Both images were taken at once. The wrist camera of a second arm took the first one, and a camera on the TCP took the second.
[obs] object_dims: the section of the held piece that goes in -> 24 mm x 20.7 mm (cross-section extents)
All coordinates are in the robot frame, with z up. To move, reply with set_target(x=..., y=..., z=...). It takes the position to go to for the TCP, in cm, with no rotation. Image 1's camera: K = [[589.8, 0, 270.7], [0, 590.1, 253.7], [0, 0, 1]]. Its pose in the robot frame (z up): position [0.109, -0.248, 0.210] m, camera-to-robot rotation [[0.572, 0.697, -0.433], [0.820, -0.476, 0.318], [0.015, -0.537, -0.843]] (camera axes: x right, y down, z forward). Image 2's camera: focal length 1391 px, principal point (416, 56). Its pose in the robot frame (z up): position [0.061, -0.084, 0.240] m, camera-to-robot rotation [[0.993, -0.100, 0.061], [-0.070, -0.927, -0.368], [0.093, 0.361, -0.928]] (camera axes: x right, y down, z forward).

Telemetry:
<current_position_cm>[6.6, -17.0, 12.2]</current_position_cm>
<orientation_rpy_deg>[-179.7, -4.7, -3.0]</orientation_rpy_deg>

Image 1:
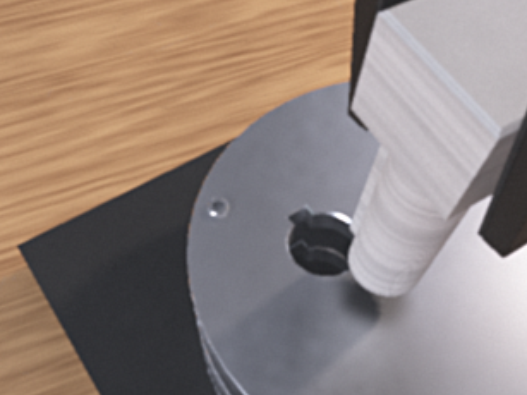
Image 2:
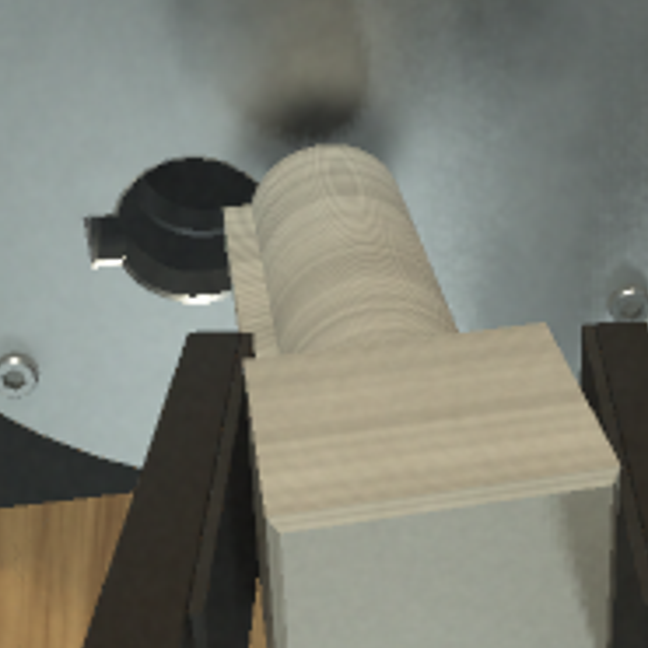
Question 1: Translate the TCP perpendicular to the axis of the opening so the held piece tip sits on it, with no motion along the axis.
set_target(x=4.7, y=-17.5, z=12.2)
